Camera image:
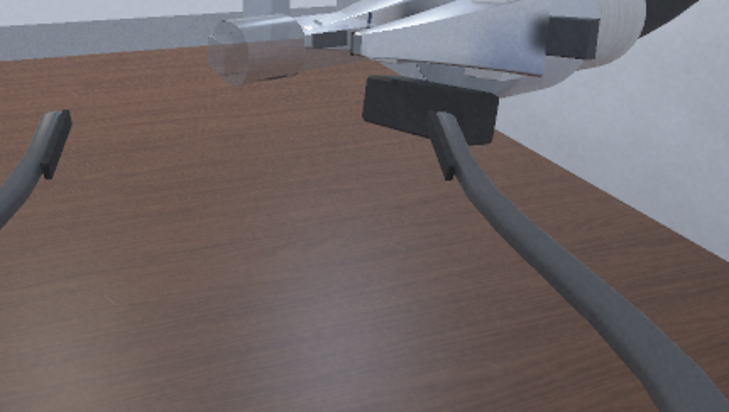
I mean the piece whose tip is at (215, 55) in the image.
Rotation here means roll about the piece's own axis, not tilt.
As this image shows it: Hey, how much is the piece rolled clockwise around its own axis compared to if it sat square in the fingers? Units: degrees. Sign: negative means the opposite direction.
+13
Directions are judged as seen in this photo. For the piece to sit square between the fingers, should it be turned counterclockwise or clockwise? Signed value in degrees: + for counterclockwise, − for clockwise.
+13
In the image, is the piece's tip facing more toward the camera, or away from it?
Toward
